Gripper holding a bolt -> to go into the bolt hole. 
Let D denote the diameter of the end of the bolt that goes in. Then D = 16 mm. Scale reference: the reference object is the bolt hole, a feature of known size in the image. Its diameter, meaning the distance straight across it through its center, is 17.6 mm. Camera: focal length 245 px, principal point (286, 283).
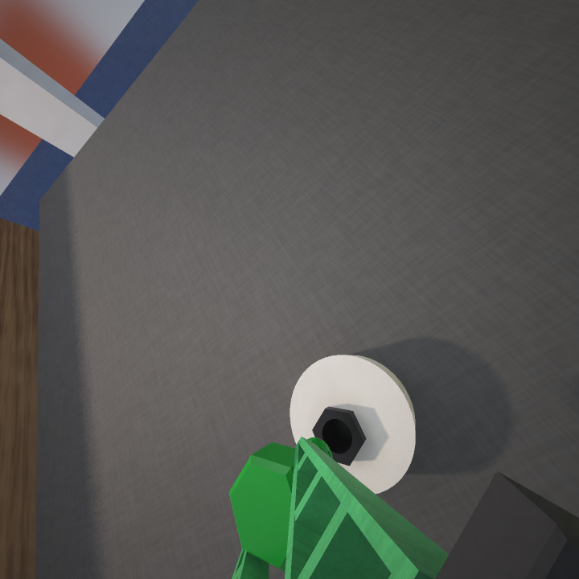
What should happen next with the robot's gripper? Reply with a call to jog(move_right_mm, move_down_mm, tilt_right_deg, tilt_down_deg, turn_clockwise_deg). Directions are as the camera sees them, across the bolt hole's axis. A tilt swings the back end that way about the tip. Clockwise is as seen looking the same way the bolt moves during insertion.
jog(0.0, 0.0, 0, 0, 0)

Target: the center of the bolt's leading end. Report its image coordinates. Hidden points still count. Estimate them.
(316, 456)

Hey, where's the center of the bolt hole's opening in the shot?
(336, 435)

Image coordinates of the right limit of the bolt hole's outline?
(352, 438)

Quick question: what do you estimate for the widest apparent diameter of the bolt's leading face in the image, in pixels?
38

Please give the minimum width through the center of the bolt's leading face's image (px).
29

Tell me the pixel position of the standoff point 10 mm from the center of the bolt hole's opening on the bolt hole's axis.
(331, 441)

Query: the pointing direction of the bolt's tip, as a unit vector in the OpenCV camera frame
[0.44, 0.25, 0.86]

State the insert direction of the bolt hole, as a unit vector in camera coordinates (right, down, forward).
[0.45, 0.25, 0.86]

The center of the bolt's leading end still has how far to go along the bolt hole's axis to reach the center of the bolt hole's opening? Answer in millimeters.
33.5 mm

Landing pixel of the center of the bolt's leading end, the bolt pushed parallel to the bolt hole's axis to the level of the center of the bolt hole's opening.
(336, 436)

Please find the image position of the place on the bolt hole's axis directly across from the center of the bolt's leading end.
(316, 456)

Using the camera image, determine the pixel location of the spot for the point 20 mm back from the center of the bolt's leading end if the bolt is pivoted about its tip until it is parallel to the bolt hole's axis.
(299, 474)
